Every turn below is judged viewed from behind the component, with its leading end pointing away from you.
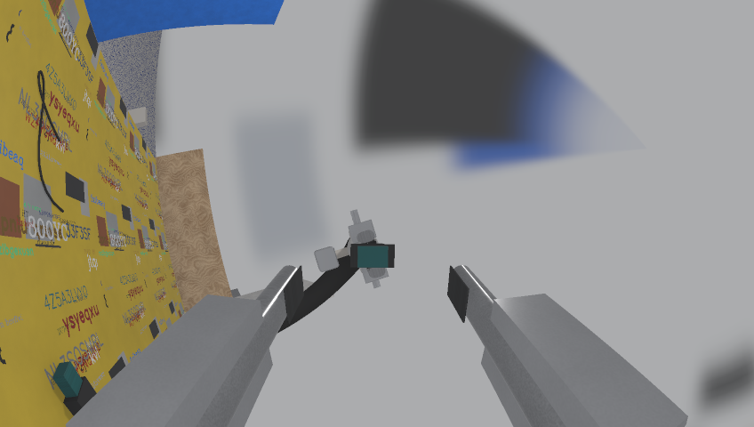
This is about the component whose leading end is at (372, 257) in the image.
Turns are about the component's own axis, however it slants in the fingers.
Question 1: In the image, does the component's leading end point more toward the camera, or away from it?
toward
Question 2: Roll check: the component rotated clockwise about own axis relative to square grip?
no
